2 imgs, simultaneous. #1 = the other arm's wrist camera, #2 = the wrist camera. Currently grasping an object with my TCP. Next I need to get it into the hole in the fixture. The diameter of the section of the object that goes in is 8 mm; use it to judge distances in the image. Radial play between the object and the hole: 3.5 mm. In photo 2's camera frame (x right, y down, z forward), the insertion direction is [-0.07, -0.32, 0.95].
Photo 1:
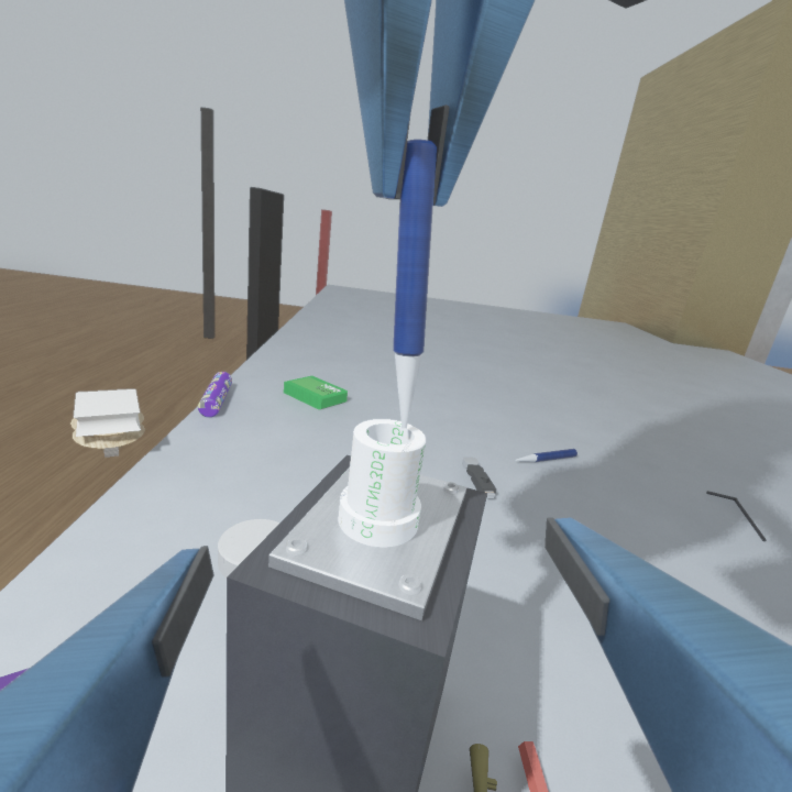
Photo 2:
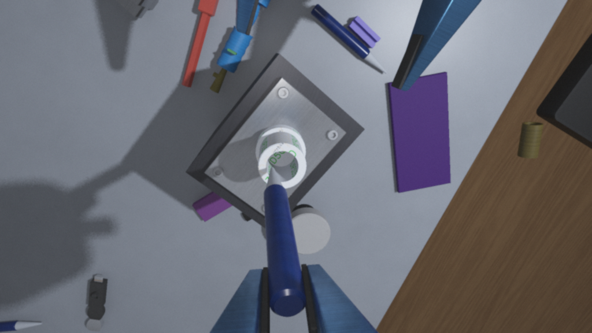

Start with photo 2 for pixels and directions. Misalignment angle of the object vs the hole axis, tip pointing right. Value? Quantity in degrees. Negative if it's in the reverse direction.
-2.2
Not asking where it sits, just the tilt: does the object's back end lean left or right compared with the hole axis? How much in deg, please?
right, 2.2°
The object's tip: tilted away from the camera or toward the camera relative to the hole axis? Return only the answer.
toward
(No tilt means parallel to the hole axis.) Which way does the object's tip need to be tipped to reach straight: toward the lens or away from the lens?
Away from the lens, by 6.4°.
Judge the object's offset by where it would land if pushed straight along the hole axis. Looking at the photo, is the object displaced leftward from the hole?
Yes
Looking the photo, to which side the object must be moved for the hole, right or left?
Right
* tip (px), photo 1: (404, 427)
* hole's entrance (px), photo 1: (390, 433)
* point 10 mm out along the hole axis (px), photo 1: (394, 403)
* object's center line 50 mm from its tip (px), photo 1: (413, 258)
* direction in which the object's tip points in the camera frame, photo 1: [-0.05, 0.96, 0.27]
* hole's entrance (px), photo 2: (282, 166)
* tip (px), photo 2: (272, 168)
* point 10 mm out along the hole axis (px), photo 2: (283, 174)
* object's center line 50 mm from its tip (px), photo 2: (280, 234)
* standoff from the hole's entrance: 2 mm
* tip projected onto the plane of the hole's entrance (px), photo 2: (272, 167)
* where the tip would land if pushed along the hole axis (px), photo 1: (403, 432)
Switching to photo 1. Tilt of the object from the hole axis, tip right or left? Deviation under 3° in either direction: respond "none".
right
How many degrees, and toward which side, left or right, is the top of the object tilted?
5.0 degrees, left
